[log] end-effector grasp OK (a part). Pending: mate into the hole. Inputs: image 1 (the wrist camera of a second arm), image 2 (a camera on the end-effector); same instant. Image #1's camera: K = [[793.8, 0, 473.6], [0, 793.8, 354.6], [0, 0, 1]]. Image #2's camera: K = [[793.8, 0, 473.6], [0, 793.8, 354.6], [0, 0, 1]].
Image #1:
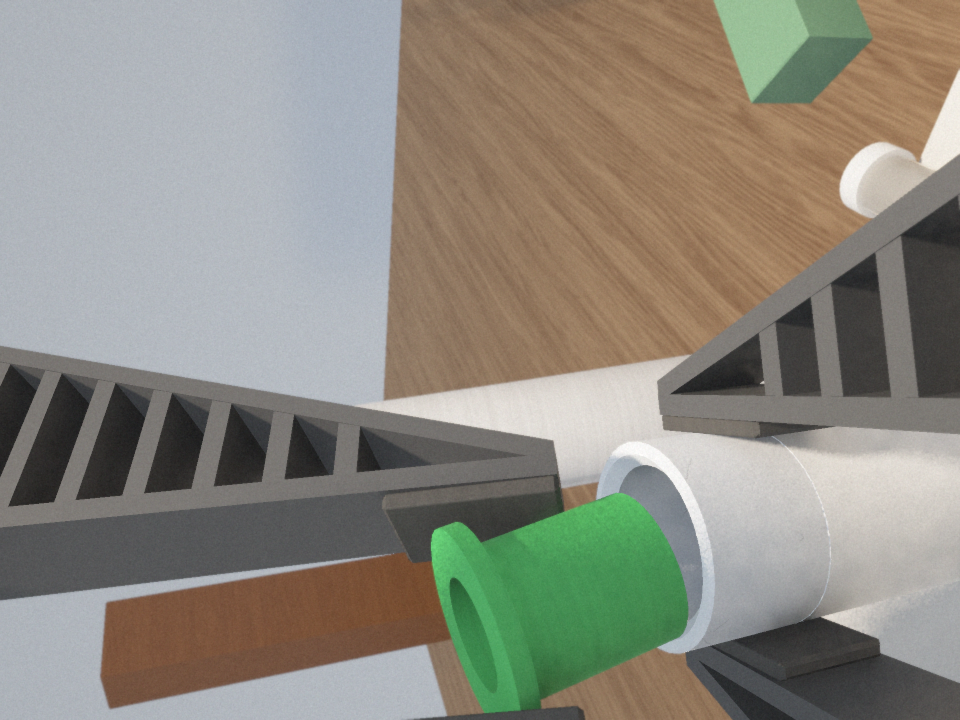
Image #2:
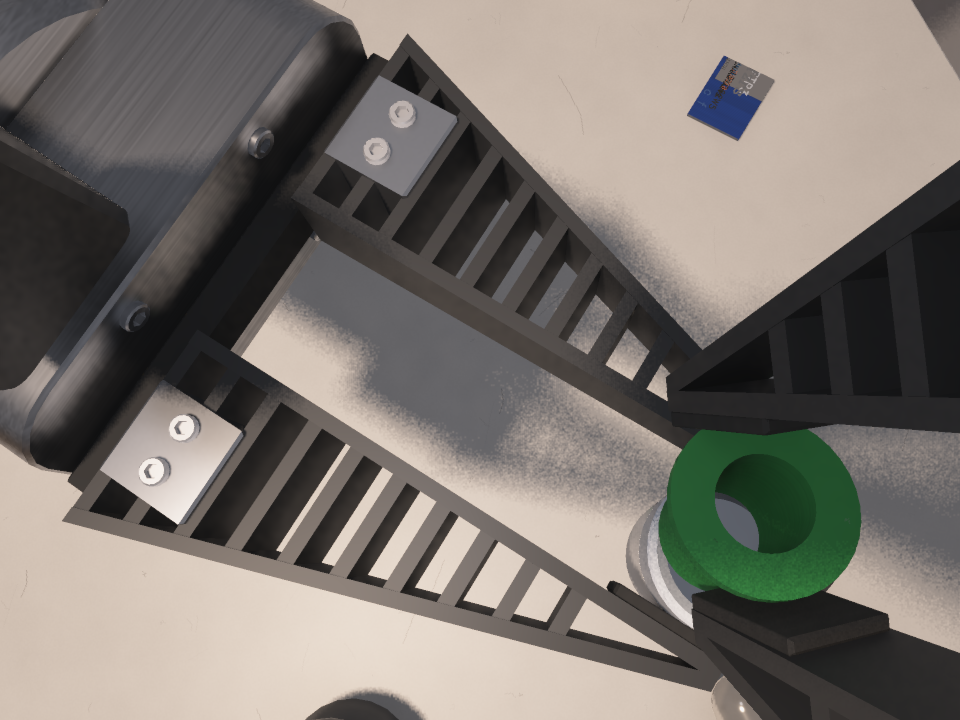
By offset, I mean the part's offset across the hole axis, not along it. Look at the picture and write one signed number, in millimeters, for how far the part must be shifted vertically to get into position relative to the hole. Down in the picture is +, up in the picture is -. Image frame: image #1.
-1.9 mm
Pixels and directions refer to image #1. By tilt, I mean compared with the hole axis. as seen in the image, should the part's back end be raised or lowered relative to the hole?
it should be raised.
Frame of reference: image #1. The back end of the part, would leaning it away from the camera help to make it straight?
No
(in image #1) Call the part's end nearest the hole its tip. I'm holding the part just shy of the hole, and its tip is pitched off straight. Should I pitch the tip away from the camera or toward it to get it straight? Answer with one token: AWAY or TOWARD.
AWAY
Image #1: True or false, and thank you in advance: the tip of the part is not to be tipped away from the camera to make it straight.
False
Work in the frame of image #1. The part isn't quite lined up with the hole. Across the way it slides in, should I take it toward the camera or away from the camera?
away
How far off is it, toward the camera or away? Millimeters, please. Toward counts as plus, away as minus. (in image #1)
+3.0 mm
